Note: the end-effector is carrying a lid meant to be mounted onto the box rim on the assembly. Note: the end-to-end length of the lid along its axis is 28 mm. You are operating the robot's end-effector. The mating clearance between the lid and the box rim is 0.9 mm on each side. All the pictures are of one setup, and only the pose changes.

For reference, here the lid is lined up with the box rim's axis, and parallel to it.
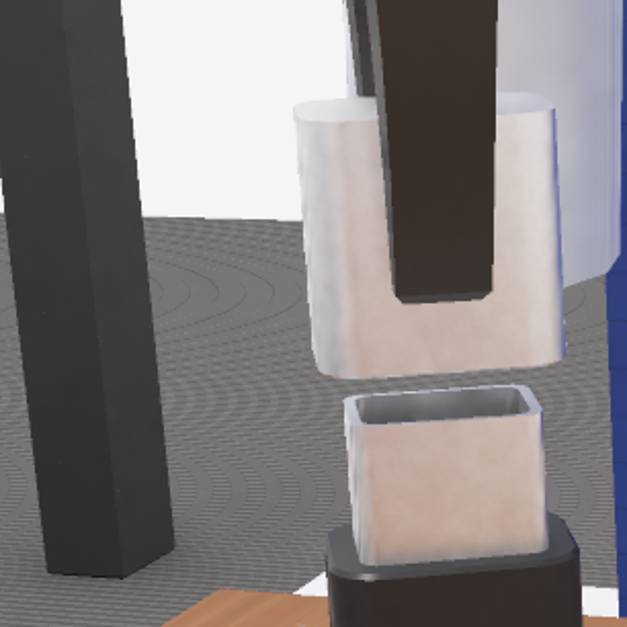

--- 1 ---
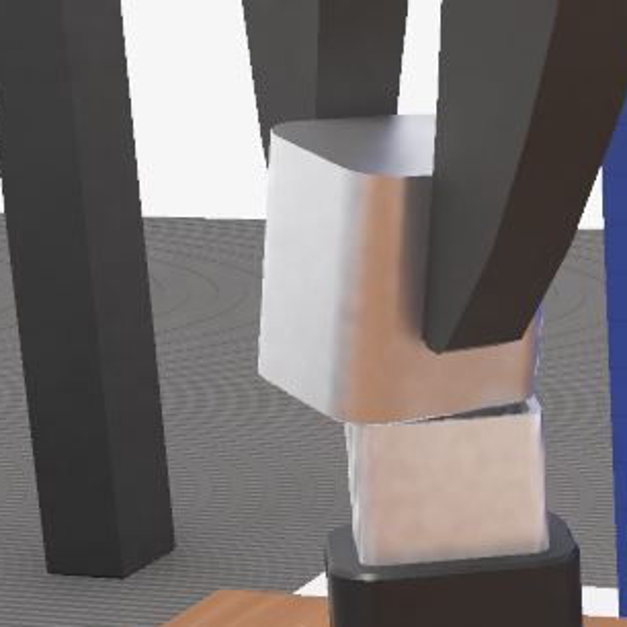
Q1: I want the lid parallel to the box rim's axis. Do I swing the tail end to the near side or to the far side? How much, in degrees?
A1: 7° to the far side
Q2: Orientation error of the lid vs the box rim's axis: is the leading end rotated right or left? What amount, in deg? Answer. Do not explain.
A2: 8° left
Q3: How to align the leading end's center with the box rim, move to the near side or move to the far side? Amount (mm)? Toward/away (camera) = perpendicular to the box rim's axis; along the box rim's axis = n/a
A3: 0.2 mm to the far side
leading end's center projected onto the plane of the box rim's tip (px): (399, 407)
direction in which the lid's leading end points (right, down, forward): [-0.14, 0.90, 0.41]
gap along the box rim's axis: 3.0 mm

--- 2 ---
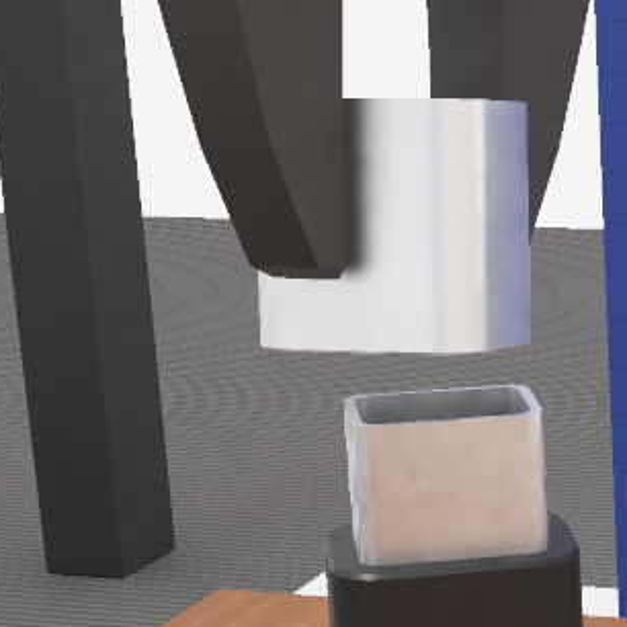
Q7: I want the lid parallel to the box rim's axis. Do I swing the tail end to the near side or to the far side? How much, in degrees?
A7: 7° to the near side
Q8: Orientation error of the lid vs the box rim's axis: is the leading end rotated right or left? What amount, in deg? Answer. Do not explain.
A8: 3° left
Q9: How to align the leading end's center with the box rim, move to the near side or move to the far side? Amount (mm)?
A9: 5.4 mm to the near side
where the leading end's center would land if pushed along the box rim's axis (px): (400, 396)
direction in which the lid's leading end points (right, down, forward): [-0.01, 0.98, 0.19]
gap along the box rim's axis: 6.1 mm

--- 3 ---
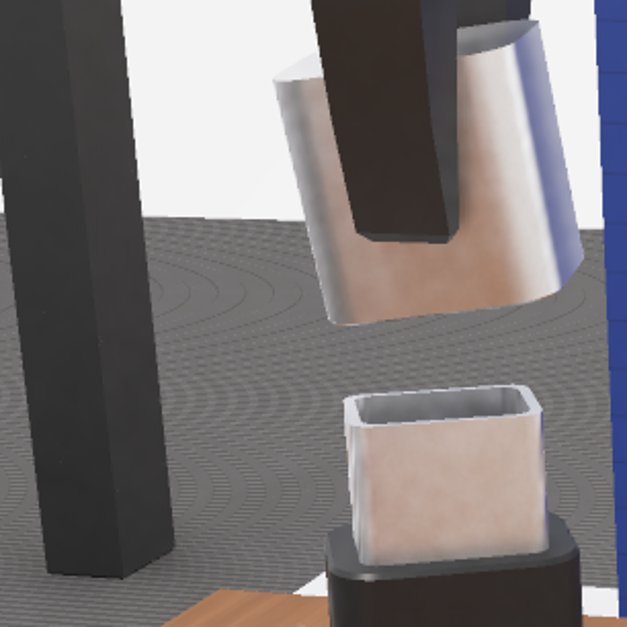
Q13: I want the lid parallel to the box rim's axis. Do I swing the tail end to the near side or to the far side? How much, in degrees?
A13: 3° to the far side
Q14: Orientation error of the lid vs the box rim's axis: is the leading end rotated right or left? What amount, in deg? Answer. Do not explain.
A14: 8° right
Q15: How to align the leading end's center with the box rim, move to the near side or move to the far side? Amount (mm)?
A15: 6.4 mm to the near side
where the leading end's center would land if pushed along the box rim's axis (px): (464, 391)
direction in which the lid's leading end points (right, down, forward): [0.16, 0.91, 0.37]
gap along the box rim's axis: 12.2 mm

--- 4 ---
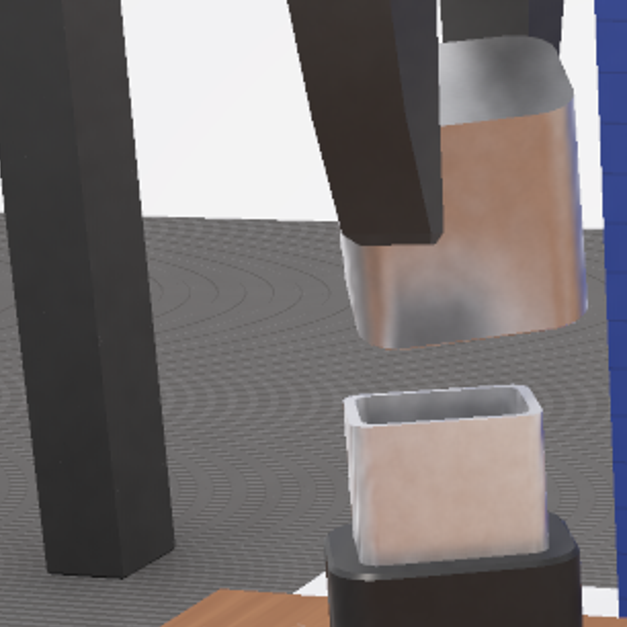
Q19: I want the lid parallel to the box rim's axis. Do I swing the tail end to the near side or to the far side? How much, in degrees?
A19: 18° to the far side
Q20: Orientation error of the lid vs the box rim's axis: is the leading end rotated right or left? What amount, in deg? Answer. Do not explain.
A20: 2° right
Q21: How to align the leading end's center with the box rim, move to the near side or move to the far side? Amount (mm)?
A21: 20.3 mm to the near side
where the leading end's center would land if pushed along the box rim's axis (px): (470, 366)
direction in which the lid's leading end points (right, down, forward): [0.01, 0.80, 0.60]
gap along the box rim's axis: 8.9 mm

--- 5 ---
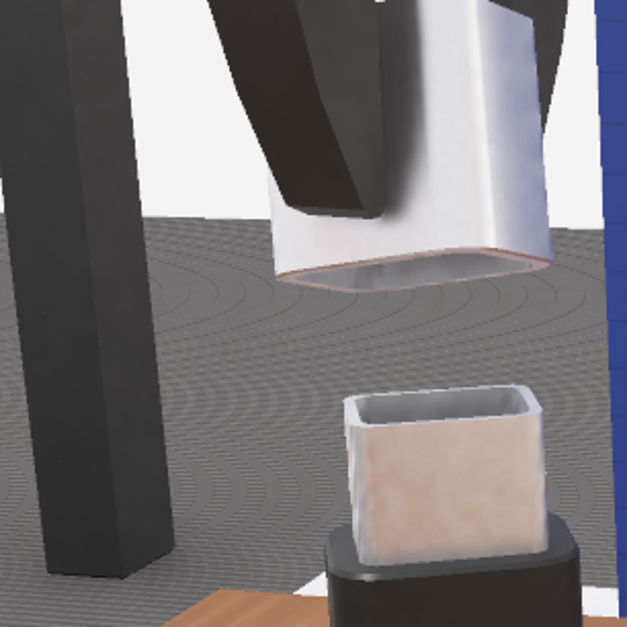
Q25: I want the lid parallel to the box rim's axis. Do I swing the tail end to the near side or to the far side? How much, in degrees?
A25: 18° to the near side
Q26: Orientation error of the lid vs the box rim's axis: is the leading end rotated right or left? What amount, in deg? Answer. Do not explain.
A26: 1° right
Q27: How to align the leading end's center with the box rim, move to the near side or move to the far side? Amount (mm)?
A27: 1.8 mm to the near side
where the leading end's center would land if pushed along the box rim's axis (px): (424, 402)
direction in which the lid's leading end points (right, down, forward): [0.08, 1.00, 0.01]
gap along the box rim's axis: 15.4 mm

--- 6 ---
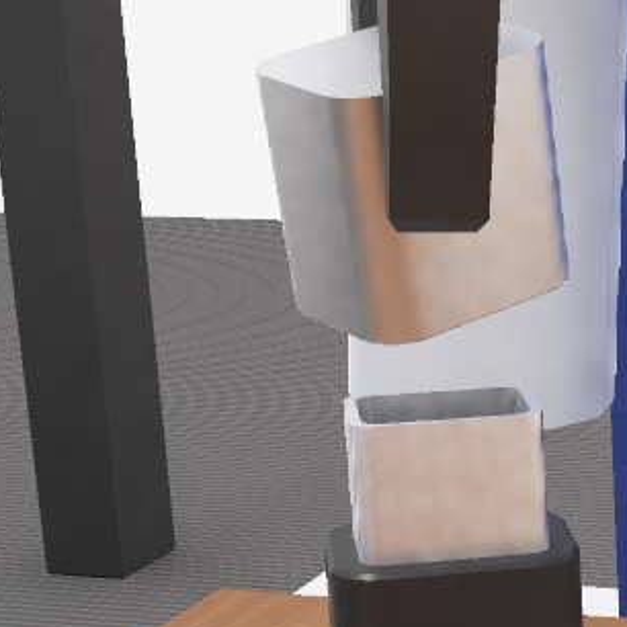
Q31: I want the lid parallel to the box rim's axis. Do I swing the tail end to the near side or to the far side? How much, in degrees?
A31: 11° to the far side
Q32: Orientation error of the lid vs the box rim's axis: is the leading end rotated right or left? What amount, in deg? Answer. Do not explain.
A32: 4° right
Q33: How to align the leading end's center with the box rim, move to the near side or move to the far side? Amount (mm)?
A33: 3.0 mm to the near side
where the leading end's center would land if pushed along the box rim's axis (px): (440, 399)
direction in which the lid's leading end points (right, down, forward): [0.06, 0.87, 0.49]
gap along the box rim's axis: 12.8 mm

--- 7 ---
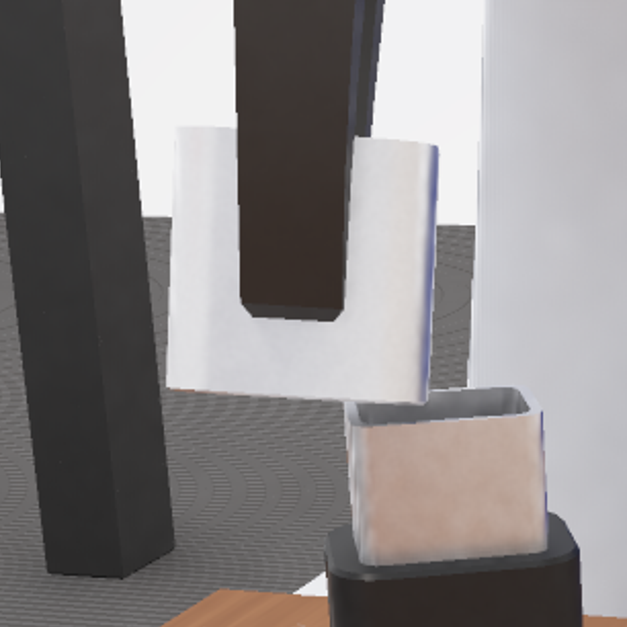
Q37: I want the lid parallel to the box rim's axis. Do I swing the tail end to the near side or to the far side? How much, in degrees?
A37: 11° to the near side
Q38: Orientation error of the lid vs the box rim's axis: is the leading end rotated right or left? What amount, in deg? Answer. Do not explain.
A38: 7° left
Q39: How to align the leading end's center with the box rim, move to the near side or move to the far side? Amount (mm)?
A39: 7.4 mm to the far side
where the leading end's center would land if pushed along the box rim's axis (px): (303, 427)
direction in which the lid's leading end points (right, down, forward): [-0.06, 0.99, 0.11]
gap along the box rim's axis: 3.7 mm
